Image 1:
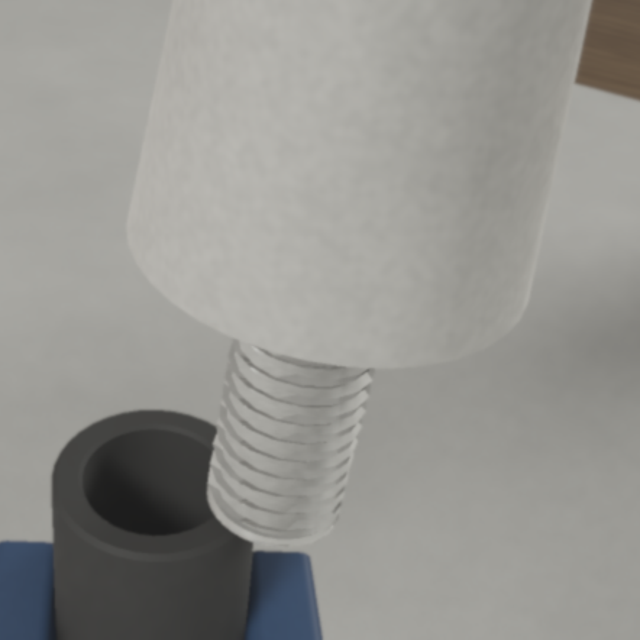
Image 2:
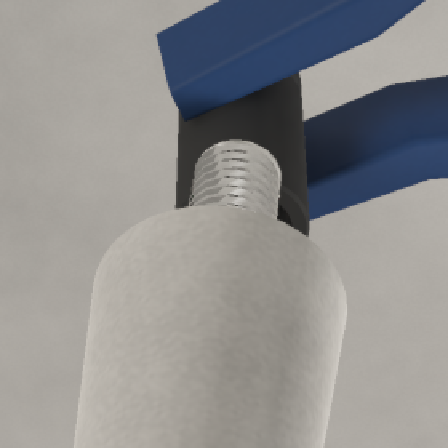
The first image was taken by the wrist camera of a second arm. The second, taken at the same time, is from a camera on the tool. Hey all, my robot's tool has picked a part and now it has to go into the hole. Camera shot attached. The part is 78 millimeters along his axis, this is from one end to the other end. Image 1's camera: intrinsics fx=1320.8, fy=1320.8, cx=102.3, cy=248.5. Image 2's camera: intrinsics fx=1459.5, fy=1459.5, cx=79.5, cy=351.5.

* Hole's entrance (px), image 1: x=154, y=477
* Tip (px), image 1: x=271, y=502
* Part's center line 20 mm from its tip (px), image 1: x=319, y=276
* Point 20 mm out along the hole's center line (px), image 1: x=160, y=265
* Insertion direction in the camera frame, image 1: [0.00, 0.81, 0.59]
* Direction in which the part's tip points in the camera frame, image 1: [-0.09, 0.84, 0.53]
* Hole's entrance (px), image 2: x=242, y=230
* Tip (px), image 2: x=238, y=173
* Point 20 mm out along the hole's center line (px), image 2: x=243, y=354
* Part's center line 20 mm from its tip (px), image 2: x=220, y=290
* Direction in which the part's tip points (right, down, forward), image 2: [0.17, -0.69, 0.71]
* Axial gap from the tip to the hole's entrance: 0.6 mm
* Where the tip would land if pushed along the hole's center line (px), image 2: x=238, y=170
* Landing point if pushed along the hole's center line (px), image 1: x=271, y=508

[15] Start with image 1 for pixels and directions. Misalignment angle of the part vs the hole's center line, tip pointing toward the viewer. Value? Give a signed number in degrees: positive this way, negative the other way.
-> +4

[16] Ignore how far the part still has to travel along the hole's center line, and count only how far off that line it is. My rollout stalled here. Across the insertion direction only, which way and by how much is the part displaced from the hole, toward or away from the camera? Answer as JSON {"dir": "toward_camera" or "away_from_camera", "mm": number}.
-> {"dir": "toward_camera", "mm": 2.2}

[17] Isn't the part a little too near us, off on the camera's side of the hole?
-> Yes
